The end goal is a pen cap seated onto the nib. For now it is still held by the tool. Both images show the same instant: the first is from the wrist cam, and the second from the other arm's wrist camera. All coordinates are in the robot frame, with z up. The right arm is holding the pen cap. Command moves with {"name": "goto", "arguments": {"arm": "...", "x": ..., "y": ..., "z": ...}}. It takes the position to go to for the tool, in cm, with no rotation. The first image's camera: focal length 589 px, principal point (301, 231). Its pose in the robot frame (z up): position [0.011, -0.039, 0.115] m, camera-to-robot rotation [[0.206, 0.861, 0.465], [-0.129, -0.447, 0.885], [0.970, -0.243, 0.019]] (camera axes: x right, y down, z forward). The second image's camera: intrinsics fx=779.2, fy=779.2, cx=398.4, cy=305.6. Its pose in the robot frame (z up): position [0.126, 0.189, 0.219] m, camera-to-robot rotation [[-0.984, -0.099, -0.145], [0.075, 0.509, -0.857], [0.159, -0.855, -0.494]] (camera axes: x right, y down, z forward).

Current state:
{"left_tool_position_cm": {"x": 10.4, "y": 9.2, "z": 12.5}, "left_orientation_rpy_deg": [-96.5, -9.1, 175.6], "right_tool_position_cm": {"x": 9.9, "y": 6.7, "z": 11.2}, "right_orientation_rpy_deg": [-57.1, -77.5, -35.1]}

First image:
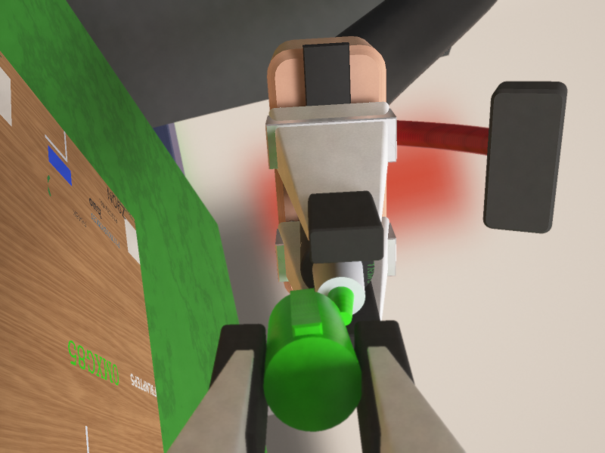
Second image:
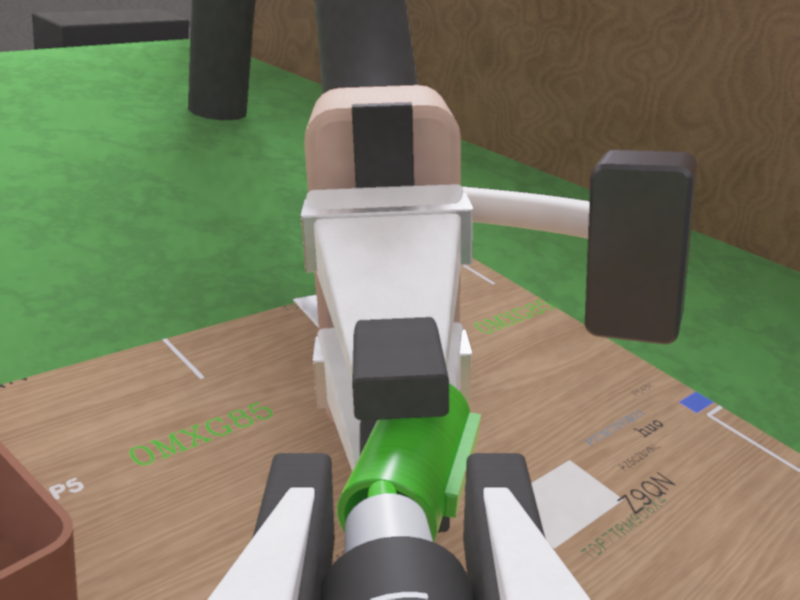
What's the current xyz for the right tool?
{"x": 9.9, "y": 6.7, "z": 11.2}
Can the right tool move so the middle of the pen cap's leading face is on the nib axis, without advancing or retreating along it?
{"name": "goto", "arguments": {"arm": "right", "x": 10.1, "y": 6.6, "z": 12.2}}
